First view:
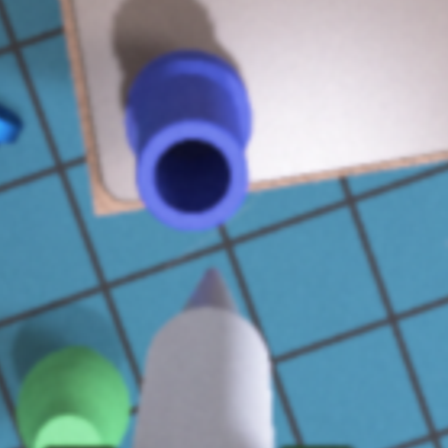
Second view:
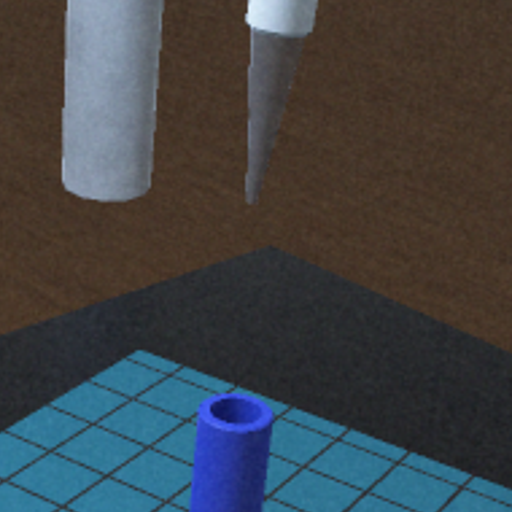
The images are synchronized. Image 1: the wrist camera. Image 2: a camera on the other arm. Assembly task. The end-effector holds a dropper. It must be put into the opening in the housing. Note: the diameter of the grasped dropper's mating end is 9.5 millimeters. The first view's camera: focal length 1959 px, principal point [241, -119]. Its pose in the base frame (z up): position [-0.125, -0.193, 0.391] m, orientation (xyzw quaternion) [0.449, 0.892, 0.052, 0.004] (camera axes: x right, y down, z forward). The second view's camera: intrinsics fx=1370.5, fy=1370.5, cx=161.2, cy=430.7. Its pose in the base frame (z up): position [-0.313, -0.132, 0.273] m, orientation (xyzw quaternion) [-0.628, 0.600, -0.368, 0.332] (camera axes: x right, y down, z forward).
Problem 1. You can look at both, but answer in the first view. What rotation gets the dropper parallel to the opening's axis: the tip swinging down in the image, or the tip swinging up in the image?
up
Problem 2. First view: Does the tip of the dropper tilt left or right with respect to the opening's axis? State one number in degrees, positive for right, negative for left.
+2
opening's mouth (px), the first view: [192, 176]
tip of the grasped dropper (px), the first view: [212, 275]
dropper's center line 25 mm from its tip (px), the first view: [208, 344]
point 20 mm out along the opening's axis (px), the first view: [194, 216]
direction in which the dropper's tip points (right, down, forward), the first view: [0.00, -0.06, 1.00]
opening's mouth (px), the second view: [236, 410]
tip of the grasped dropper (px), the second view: [251, 201]
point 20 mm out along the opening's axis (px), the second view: [245, 320]
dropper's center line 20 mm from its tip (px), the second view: [268, 94]
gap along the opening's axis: 44.4 mm
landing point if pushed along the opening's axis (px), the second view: [230, 412]
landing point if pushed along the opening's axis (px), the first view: [204, 176]
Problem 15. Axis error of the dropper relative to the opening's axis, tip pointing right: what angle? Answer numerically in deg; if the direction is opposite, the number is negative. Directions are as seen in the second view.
-3
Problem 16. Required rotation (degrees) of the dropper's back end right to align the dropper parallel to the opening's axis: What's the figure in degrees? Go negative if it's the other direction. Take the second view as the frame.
-3
